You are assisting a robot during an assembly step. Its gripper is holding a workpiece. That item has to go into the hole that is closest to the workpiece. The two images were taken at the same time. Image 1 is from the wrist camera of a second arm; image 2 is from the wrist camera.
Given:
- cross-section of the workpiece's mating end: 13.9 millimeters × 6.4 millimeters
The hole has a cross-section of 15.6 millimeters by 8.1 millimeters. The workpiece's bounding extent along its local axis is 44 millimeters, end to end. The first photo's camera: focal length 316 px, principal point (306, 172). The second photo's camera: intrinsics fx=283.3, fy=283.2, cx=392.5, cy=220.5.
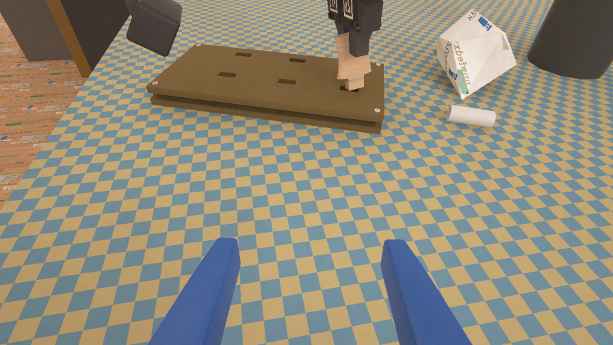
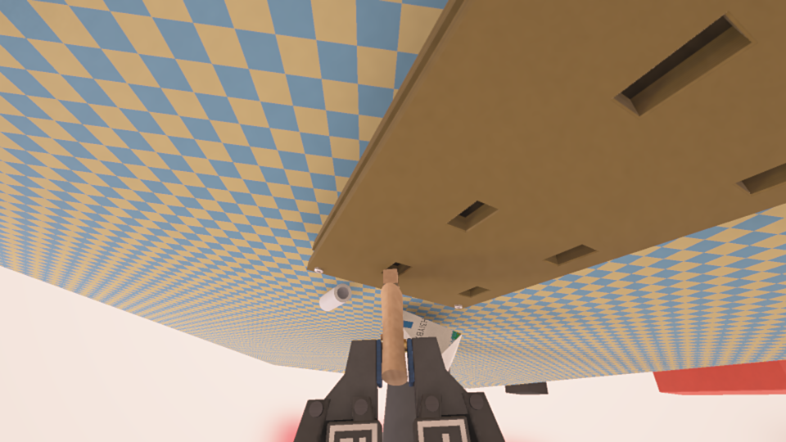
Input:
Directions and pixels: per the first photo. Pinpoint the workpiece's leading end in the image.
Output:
(354, 87)
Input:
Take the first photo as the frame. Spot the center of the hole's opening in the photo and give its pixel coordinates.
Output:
(349, 88)
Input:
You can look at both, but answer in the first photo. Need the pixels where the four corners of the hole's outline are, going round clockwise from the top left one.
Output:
(340, 85), (358, 87), (358, 91), (339, 89)
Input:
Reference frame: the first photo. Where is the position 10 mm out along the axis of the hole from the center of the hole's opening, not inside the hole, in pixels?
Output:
(350, 77)
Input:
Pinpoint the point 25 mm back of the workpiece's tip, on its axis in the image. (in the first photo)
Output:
(353, 57)
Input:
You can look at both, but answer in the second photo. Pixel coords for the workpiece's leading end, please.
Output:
(391, 276)
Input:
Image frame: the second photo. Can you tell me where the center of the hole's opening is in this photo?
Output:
(396, 270)
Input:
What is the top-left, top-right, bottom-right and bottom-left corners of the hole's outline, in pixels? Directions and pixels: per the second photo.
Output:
(381, 273), (395, 262), (411, 267), (396, 277)
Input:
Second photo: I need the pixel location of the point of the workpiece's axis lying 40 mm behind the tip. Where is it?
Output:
(394, 368)
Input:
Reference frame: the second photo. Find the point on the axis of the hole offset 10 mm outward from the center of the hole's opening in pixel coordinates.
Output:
(394, 290)
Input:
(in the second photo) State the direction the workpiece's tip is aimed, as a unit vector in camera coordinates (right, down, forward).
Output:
[-0.04, -0.77, 0.63]
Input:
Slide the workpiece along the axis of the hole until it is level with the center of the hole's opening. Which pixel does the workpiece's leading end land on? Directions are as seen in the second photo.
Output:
(391, 273)
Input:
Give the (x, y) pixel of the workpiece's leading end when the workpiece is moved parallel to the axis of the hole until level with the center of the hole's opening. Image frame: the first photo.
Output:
(354, 89)
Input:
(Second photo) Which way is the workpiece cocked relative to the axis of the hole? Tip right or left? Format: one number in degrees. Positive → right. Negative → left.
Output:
-8
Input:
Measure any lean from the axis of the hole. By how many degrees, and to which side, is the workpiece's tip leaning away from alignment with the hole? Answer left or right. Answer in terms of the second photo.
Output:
8 degrees, left
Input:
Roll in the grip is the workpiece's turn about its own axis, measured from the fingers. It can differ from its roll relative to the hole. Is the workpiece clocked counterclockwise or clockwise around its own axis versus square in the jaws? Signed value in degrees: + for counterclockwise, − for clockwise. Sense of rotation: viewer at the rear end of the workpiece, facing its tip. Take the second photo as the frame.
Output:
3
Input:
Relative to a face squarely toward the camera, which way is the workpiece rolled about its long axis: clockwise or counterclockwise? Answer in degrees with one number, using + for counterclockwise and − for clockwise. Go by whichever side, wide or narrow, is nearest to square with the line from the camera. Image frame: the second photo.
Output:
3
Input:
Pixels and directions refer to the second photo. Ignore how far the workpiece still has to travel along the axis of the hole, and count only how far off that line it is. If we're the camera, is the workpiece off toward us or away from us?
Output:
away from us
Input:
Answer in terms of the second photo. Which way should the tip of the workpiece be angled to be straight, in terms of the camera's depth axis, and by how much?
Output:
Toward the camera, 7°
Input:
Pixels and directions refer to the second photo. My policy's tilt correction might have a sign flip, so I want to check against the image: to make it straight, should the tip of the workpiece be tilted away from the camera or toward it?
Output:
The tip should be tilted toward the camera.
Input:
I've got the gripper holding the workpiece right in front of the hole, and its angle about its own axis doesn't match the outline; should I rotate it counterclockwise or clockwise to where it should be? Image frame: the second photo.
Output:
Rotate it 30° clockwise.
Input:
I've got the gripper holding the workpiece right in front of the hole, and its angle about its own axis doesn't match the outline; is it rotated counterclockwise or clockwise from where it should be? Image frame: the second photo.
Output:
It's rotated 30° counterclockwise from where it should be.
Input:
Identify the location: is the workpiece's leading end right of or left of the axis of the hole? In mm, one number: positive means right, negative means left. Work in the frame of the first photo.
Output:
5
